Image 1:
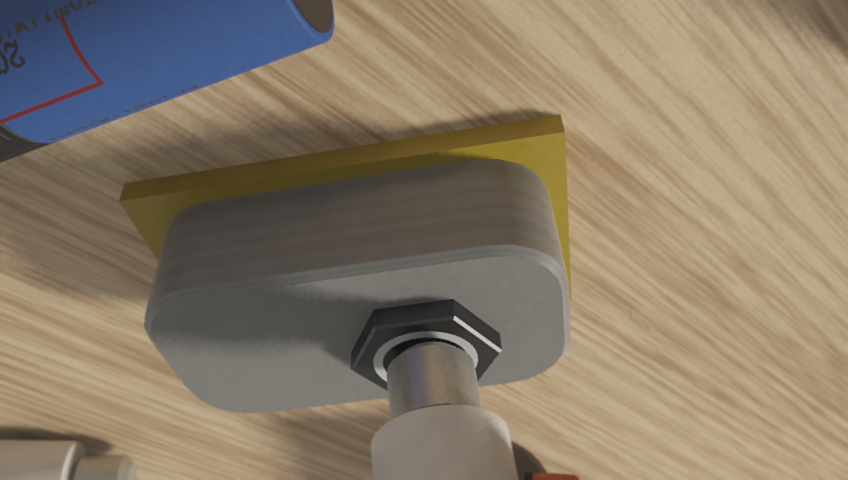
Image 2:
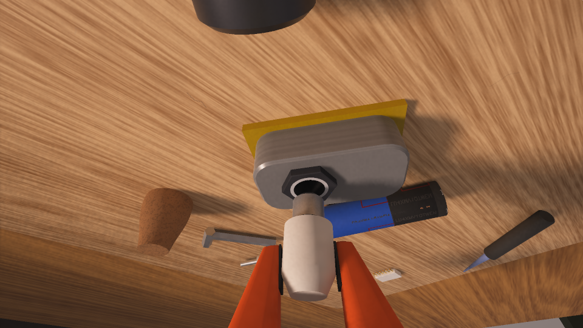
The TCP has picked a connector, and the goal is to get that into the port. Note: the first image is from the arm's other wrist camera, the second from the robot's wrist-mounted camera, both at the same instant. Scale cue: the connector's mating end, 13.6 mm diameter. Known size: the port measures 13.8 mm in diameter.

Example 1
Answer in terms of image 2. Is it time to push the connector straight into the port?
Not yet. Tilt the connector's back end 3.8° right, pivoting on its tip. Shift the connector 1 mm right and 4 mm toward the camera. Then guide it straight in.

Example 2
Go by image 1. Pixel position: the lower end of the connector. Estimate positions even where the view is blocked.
(429, 359)

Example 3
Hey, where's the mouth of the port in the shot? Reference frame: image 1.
(425, 361)

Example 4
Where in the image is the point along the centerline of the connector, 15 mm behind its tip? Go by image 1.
(440, 447)

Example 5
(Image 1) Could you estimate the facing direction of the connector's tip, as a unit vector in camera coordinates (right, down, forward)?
[-0.10, -0.73, 0.68]

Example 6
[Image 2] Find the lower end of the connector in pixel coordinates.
(308, 198)

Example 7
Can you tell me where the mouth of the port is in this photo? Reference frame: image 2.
(309, 189)

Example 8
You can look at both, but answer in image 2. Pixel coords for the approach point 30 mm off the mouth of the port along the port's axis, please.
(314, 256)

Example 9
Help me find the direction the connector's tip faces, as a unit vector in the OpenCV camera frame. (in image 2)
[0.03, -0.75, 0.66]

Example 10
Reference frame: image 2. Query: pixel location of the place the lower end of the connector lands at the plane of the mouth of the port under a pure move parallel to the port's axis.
(308, 194)

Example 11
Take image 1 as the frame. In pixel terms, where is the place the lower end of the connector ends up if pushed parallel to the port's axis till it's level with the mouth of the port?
(428, 348)

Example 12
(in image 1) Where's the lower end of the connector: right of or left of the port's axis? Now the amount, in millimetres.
Right, 1 mm
